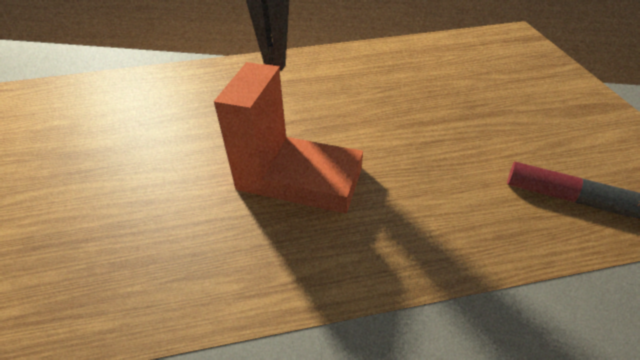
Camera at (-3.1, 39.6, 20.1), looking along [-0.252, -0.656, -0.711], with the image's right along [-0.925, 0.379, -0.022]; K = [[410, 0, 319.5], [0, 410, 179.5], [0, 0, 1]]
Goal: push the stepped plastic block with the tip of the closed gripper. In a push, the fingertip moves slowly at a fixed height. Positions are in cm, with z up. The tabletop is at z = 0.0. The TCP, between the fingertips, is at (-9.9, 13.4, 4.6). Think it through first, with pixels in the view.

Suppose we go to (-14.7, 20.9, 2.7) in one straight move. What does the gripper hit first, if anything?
Path of the gripper's tip: (275, 68) to (380, 131)
Height above the table: 4.6 cm to 2.7 cm
Nothing is in the way.
Answer: Nothing
